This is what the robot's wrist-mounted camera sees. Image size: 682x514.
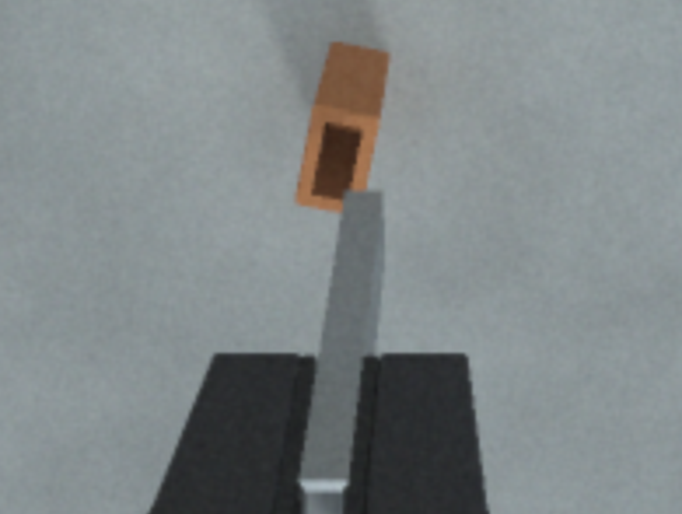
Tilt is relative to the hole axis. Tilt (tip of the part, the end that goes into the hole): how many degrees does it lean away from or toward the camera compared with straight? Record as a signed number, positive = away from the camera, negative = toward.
-7°

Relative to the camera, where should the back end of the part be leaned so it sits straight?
Toward the camera

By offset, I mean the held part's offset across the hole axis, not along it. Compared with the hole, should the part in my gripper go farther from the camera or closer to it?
It should go closer to the camera.

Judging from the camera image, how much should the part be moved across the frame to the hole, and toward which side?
5.2 mm toward the left

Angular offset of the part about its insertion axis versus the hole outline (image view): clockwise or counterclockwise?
counterclockwise

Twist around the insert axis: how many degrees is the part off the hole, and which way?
12°, counterclockwise

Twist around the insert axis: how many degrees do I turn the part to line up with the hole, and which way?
12°, clockwise
